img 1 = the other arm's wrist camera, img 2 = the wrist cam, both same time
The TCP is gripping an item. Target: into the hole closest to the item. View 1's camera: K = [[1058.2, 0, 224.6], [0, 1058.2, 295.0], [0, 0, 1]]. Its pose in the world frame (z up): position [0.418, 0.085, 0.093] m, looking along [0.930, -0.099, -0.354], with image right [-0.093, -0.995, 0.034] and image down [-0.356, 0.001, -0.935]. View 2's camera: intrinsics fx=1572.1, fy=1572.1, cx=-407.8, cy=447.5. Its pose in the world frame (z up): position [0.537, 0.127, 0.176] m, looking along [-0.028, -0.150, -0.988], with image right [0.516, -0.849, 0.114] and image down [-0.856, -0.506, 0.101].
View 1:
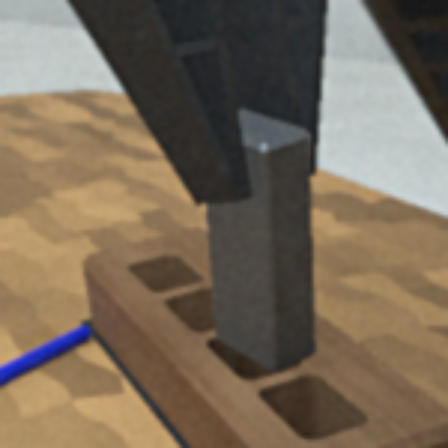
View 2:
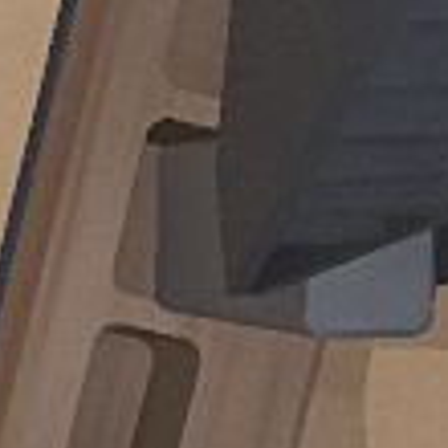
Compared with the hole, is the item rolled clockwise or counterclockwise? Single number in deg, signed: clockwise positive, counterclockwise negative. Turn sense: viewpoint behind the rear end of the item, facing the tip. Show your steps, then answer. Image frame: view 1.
Across its tip, its midline runs from (247, 356) to (283, 338)
Matched to the hole, that would run from (243, 353) to (286, 341)
So it's rolled about 15° counterclockwise
Answer: -15

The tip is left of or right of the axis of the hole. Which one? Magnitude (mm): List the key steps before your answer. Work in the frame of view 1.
Tip at (265, 347), hole at (252, 352)
Gap along the axis ≈ 0.8 mm
Pushed straight in, it lands at (265, 351)
Its miss has a component of 13.2 px right
Scale that way ≈ 5.77 px/mm
Offset = 13.2 / 5.77 = 2.3 mm
Answer: 2.3 mm right

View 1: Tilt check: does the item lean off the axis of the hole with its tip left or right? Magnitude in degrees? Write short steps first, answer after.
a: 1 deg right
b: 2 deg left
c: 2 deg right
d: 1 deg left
Tip at (265, 347)
30 mm back along its center line: (256, 186)
If it were straight, that would be at (249, 182)
The difference has a component of 6.7 px right
At about 6.23 px/mm, that's 6.7 / 6.23 = 1.1 mm
Its rear end leans asin(1.1 / 30) = 2° that way, so its tip points left
Answer: b

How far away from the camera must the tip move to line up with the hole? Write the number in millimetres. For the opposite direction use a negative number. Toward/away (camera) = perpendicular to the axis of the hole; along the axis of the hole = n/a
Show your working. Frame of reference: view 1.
View 1: tip at (265, 347), hole at (252, 352)
View 2: tip at (202, 227), hole at (182, 214)
Let g be the gap along the axis, d the offset away from view 1's camera, and s the offset to the right in view 1
s ≈ 2.3 mm
In view 1 it looks 0.6 mm out along the axis: 0.89 g + 0.46 d = 0.6
In view 2 it looks 1.8 mm across the axis (down is positive): -0.66 d + 0.75 s = 1.8
Solving: g = 0.7 mm, d = -0.1 mm
Answer: 0.1

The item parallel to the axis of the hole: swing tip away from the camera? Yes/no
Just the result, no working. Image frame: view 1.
no

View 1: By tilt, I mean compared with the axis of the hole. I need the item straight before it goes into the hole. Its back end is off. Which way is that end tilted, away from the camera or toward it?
Toward the camera.

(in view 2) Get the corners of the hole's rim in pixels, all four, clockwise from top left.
(150, 113), (259, 138), (213, 314), (106, 290)

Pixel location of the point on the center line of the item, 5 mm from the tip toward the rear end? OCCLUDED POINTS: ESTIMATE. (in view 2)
(219, 227)

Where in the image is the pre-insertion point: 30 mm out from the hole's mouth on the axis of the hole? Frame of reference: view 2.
(303, 186)

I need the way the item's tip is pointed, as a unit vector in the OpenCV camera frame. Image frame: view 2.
[0.04, -0.14, 0.99]

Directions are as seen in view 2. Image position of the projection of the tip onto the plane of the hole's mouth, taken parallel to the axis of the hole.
(199, 228)
